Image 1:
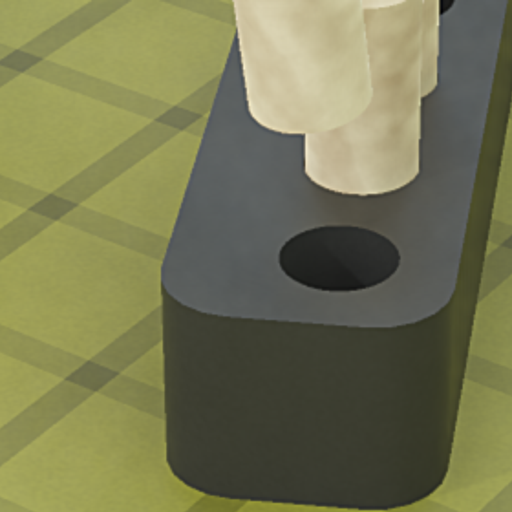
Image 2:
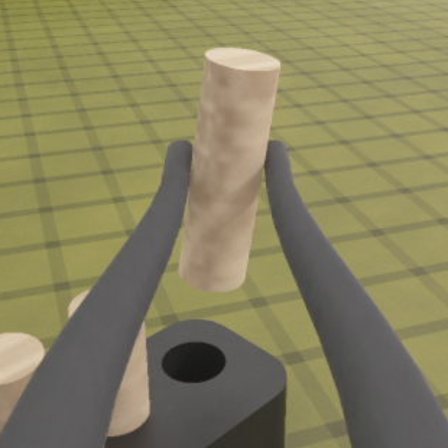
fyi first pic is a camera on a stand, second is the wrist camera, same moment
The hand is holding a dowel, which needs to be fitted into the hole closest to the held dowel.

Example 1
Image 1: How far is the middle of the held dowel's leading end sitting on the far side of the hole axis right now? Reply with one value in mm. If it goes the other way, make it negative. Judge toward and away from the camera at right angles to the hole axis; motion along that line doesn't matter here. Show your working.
Image 1: tip at (310, 97), hole at (339, 258)
Image 2: tip at (211, 272), hole at (193, 361)
Let g be the gap along the axis, d the offset away from image 1's camera, and s the offset to the right in image 1
s ≈ -3.2 mm
In image 1 it looks 16.7 mm out along the axis: 0.84 g + 0.54 d = 16.7
In image 2 it looks 16.5 mm out along the axis: 0.78 g - 0.47 d + 0.41 s = 16.5
Solving: g = 21.4 mm, d = -2.4 mm
=> -2.4
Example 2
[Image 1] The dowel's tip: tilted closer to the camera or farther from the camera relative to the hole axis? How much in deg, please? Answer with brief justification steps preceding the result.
Tip at (310, 97)
10 mm back along its center line: (299, 16)
If it were straight, that would be at (310, 12)
The difference has a component of 3.5 px closer to the camera
At about 4.73 px/mm, that's 3.5 / 4.73 = 0.7 mm
Its upper end leans asin(0.7 / 10) = 4° that way, so its tip points farther from the camera
=> 4° farther
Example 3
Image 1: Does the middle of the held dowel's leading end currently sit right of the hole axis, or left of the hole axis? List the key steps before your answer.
Tip at (310, 97), hole at (339, 258)
Gap along the axis ≈ 21.4 mm
Pushed straight in, it lands at (309, 269)
Its miss has a component of 29.3 px left
Scale that way ≈ 9.19 px/mm
Offset = 29.3 / 9.19 = 3.2 mm
=> Left
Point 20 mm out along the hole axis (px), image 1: (340, 98)
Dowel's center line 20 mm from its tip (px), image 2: (225, 180)
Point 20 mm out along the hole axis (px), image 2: (191, 278)
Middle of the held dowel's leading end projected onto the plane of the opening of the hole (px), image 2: (212, 361)
